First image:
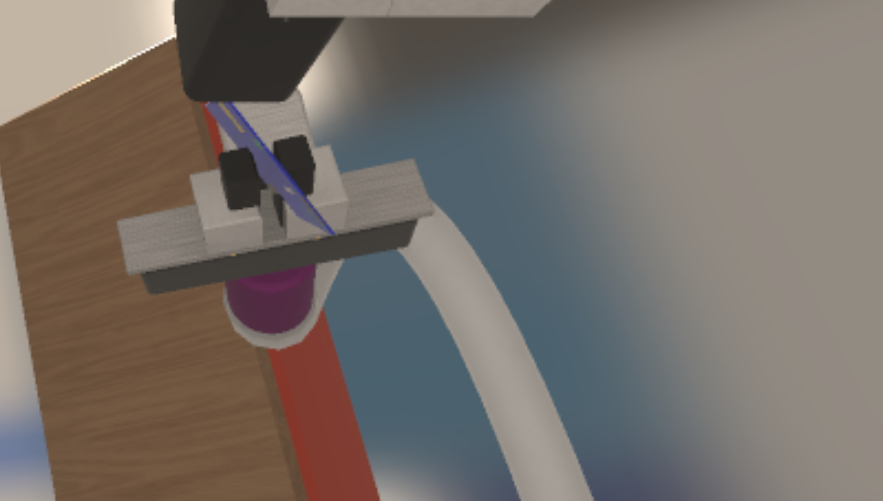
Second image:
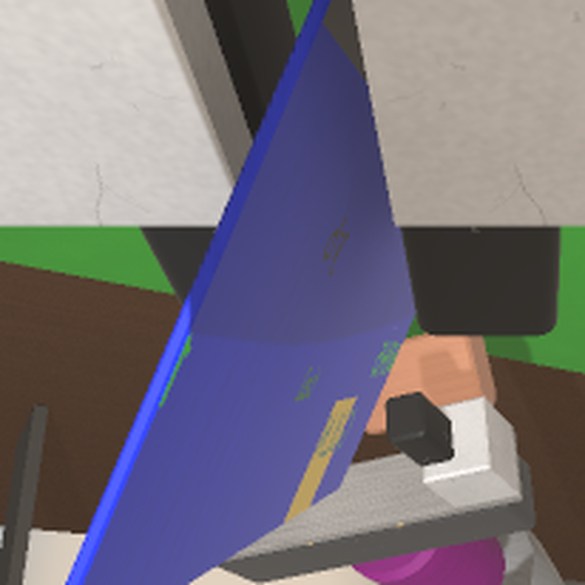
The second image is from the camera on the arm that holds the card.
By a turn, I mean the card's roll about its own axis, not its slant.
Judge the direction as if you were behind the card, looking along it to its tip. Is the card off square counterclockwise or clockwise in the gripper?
clockwise
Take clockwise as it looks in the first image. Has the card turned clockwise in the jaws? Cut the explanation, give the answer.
no
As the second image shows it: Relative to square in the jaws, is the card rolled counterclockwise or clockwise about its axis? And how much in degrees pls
clockwise, 24 deg
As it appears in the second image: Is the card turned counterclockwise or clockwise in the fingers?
clockwise
